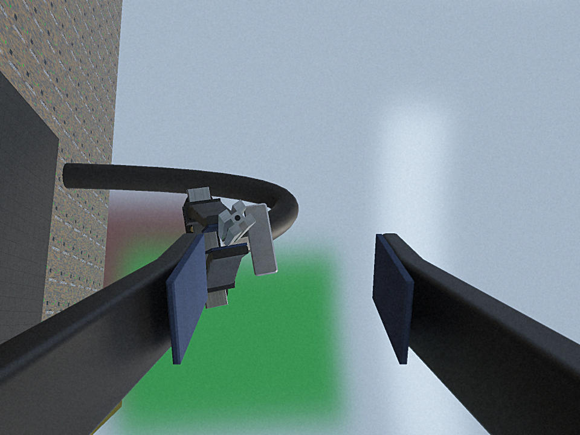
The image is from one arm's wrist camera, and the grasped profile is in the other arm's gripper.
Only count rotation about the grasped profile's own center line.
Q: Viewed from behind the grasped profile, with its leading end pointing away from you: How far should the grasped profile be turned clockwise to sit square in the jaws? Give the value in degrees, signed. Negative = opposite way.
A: -26
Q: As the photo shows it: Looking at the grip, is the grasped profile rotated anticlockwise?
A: Yes
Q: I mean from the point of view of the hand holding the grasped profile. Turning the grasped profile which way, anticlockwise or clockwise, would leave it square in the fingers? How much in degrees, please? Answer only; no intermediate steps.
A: Anticlockwise, 26°
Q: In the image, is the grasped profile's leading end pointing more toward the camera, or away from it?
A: Toward
